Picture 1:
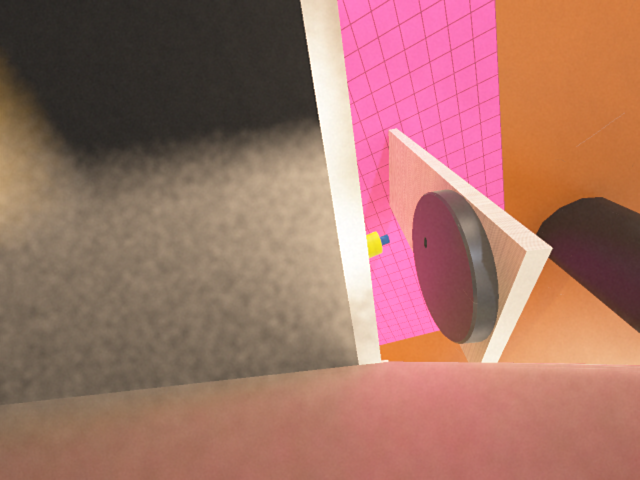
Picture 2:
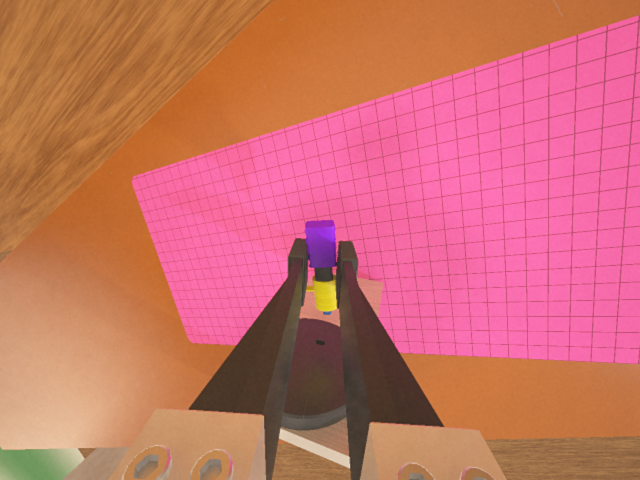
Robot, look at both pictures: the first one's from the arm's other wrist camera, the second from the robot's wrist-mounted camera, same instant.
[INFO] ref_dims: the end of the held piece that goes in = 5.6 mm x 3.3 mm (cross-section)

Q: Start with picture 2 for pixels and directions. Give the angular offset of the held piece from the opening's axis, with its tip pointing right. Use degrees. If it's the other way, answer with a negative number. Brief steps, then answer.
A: Tip at [327, 312]
50 mm back along its center line: [322, 251]
If it were straight, that would be at [333, 237]
The difference has a component of 10.2 px left
At about 1.85 px/mm, that's 10.2 / 1.85 = 5.5 mm
Its back end leans asin(5.5 / 50) = 6° that way, so its tip points right
Answer: 6
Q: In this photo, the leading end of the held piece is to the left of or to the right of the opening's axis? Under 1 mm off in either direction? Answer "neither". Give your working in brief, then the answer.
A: Tip at [327, 312], opening at [319, 342]
Gap along the axis ≈ 18.4 mm
Pushed straight in, it lands at [325, 337]
Its miss has a component of 5.0 px right
Scale that way ≈ 1.55 px/mm
Offset = 5.0 / 1.55 = 3.2 mm
Answer: Right
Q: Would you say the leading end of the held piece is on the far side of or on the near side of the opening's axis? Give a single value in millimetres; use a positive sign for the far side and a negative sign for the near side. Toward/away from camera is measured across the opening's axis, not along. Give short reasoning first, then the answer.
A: Picture 2: tip at [327, 312], opening at [319, 342]
Picture 1: tip at [388, 238], opening at [425, 242]
Let g be the gap along the axis, d the offset away from picture 2's camera, and s the offset to the right in picture 2
s ≈ 3.2 mm
In picture 2 it looks 17.5 mm out along the axis: 0.76 g + 0.65 d - 0.01 s = 17.5
In picture 1 it looks 18.6 mm out along the axis: 0.95 g + 0.27 d - 0.12 s = 18.6
Solving: g = 18.4 mm, d = 5.4 mm
Answer: 5.4
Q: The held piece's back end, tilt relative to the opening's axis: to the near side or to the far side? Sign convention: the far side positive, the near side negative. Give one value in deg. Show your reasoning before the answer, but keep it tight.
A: If it were straight, the held piece would be seen about 56° from end-on
It's seen about 37° from end-on
Its back end leans 56 - 37 = 19° to the near side, so its tip points to the far side
Answer: -19
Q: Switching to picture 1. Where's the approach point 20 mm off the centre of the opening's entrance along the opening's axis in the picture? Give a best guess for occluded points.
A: [387, 247]
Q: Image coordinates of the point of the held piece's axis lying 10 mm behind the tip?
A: [372, 244]
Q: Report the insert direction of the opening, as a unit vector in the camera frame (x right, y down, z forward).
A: [0.98, -0.14, -0.11]
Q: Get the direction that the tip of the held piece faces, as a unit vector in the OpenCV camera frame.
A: [0.92, -0.35, 0.17]
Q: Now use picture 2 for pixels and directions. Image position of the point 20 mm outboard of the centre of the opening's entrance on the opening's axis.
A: [321, 315]
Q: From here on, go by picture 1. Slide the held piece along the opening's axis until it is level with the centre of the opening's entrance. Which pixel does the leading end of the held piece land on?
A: [421, 233]
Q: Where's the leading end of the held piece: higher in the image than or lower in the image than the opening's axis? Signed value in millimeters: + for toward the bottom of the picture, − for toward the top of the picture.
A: -5.1
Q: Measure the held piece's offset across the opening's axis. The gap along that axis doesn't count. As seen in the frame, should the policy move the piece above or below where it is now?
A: Below
